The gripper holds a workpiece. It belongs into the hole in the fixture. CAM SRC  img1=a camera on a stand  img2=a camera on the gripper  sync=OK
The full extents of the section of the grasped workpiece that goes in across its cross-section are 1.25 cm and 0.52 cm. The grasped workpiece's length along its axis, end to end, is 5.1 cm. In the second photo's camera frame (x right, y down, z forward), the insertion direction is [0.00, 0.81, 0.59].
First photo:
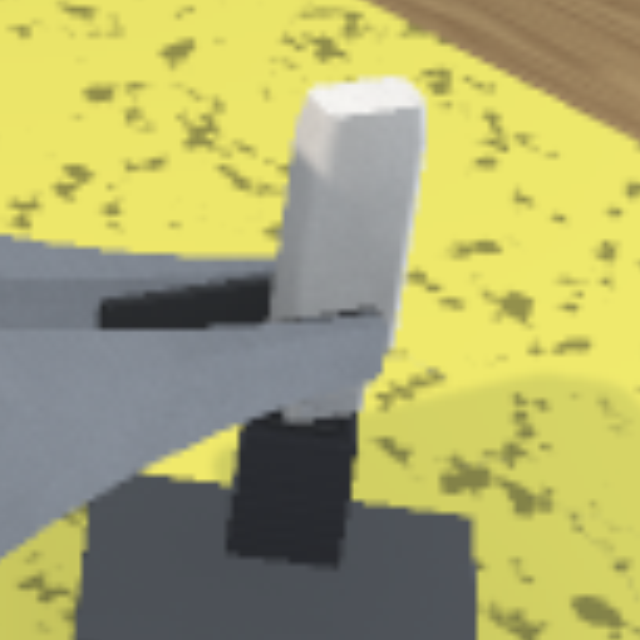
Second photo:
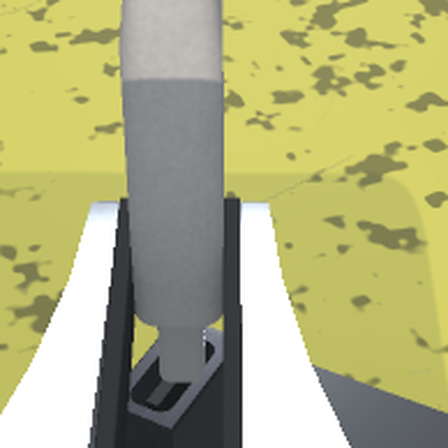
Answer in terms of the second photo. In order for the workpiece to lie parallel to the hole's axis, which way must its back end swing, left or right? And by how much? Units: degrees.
0°

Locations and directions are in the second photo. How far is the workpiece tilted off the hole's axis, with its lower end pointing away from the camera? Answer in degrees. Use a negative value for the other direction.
0

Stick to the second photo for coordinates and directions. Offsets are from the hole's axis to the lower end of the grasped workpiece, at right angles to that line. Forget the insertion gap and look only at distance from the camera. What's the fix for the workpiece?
Move it toward the camera.

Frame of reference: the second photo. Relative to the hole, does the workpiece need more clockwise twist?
Yes.
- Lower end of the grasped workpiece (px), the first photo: [319, 408]
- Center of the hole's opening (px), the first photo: [301, 419]
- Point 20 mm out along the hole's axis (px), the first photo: [318, 301]
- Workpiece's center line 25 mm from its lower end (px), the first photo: [341, 260]
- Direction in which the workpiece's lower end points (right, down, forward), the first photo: [-0.07, 0.88, 0.46]
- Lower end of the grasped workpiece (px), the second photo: [183, 345]
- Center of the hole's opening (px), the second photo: [173, 371]
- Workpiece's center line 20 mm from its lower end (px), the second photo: [179, 215]
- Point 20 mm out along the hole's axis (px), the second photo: [167, 244]
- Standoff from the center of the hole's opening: 2.4 mm
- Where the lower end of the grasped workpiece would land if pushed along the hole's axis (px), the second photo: [184, 359]
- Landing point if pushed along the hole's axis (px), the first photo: [317, 422]
